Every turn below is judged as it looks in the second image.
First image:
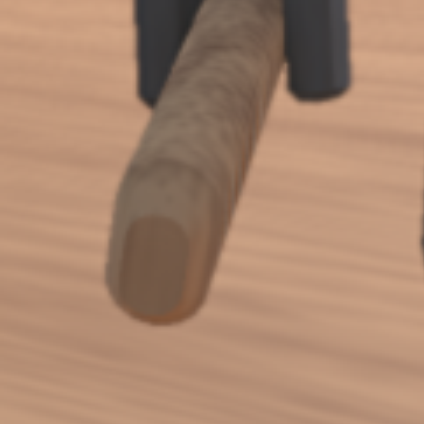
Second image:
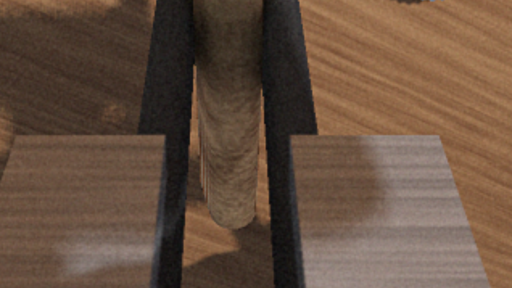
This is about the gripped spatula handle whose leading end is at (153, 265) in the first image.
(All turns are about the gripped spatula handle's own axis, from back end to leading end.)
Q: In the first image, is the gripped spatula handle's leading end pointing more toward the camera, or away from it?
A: toward

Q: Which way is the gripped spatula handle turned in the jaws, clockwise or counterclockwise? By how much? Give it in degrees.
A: counterclockwise, 15°

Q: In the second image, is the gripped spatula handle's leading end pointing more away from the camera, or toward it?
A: away

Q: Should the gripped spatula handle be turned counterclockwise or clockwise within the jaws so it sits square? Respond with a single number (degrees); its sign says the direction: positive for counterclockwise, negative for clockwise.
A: -15
